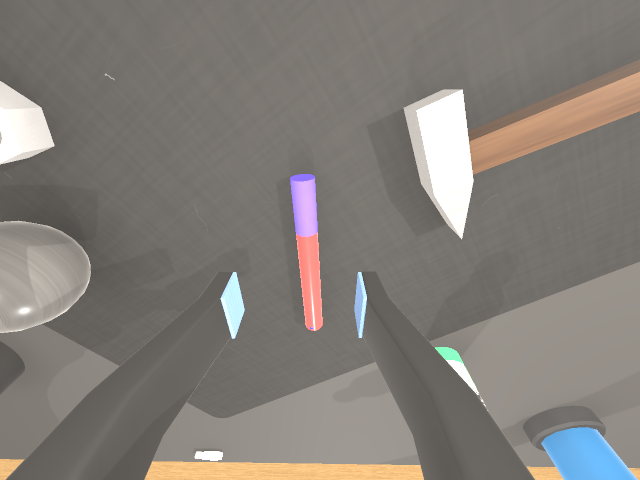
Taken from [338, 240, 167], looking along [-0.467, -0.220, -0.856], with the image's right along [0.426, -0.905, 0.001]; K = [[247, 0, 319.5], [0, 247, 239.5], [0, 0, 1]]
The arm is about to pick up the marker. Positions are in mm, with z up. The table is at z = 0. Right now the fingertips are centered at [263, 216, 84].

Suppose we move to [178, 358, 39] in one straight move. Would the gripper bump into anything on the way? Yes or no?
Yes
